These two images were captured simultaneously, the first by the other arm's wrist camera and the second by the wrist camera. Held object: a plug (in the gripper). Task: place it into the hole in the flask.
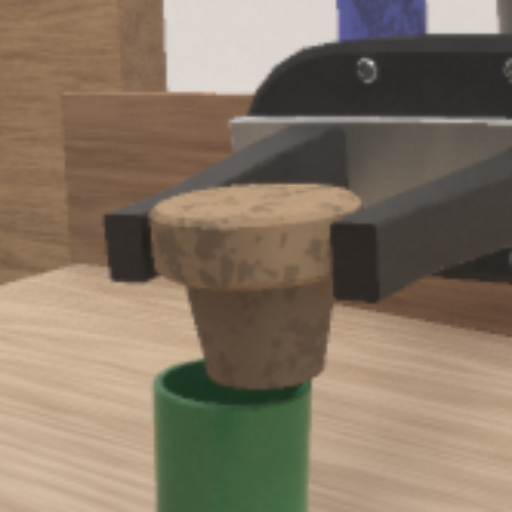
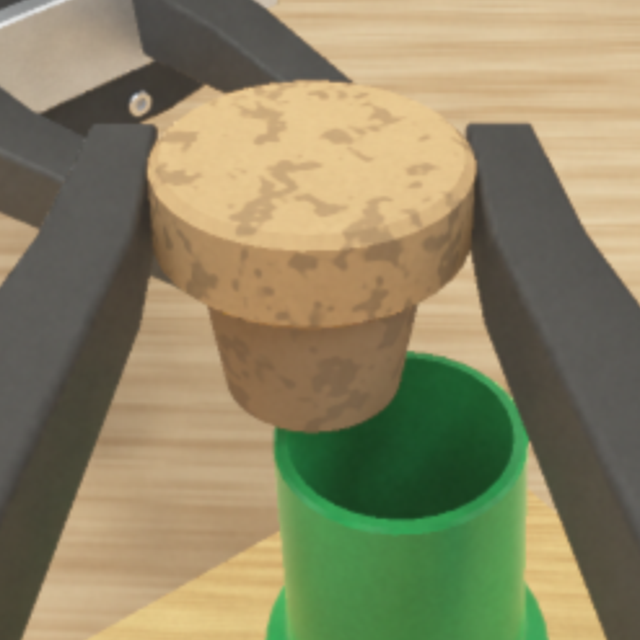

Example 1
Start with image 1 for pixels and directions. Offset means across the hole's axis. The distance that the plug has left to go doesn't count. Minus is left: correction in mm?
-5.3 mm
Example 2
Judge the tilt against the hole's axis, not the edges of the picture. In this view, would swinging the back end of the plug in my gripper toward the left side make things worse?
Yes
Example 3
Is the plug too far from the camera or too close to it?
Too close to the camera, by 7.9 mm.
